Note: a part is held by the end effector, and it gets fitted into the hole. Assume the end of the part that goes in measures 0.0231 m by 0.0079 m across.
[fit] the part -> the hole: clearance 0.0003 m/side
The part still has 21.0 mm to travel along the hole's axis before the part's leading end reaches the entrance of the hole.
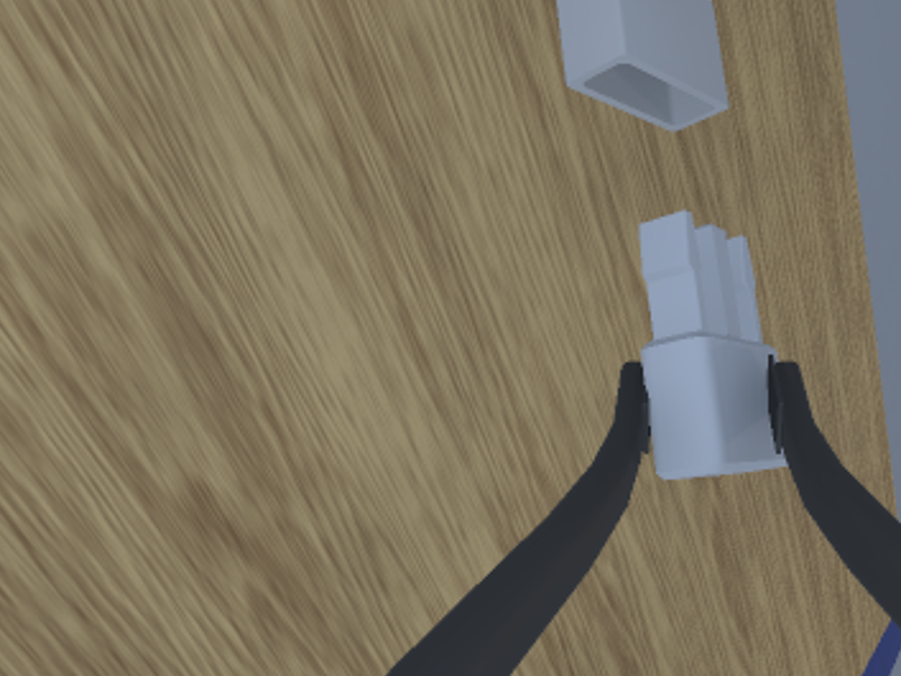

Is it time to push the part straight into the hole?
No. Roll the part 7° counterclockwise, as seen from its rear end. Move the part 3.6 mm left and 4.2 mm towards the camera. Then push it straight in.

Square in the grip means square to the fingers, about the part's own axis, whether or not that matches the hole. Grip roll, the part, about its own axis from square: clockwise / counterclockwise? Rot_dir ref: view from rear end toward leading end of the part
Counterclockwise

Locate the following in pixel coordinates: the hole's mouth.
(652, 96)

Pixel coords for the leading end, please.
(695, 231)

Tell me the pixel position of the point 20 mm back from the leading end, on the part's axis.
(713, 360)

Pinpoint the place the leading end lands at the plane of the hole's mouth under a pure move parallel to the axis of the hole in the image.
(677, 105)

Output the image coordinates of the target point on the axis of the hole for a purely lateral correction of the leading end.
(670, 227)
